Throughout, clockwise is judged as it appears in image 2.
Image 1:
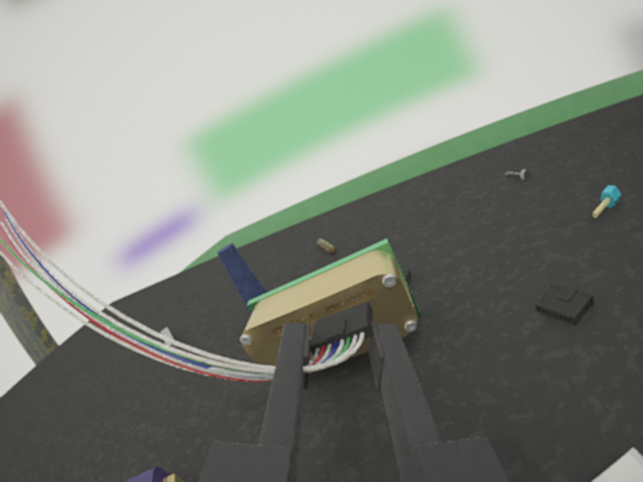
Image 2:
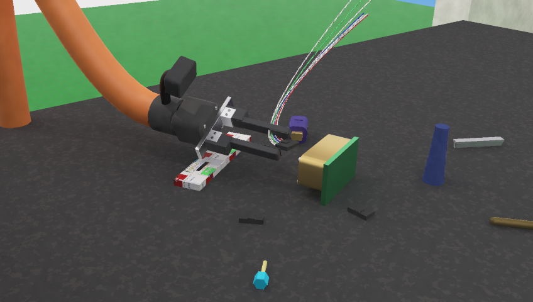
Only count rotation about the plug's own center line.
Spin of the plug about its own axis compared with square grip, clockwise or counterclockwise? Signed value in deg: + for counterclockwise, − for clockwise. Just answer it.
-32
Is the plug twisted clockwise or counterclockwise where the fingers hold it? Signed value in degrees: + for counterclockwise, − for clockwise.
-32
